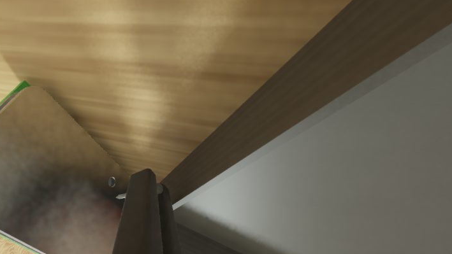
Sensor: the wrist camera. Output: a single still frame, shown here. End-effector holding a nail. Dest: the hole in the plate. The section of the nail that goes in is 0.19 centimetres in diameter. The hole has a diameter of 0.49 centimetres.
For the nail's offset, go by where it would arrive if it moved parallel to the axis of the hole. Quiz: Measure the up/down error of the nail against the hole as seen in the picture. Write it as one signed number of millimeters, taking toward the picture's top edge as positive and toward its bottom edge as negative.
-7.6 mm
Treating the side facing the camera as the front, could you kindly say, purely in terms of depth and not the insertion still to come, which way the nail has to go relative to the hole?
Toward the back
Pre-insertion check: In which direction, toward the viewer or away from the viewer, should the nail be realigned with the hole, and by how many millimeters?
Away from the viewer, 5.0 mm
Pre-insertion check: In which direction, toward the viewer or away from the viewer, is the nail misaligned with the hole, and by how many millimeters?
Toward the viewer, 5.0 mm
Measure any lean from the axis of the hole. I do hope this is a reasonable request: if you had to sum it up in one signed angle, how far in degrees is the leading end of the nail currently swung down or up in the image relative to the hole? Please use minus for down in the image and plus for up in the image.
-9°
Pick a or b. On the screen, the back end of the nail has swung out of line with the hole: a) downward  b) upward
b
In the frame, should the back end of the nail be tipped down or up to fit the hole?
down
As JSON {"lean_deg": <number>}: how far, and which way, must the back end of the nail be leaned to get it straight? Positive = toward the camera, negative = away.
{"lean_deg": -12}
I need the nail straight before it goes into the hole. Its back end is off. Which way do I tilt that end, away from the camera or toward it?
Away from the camera.
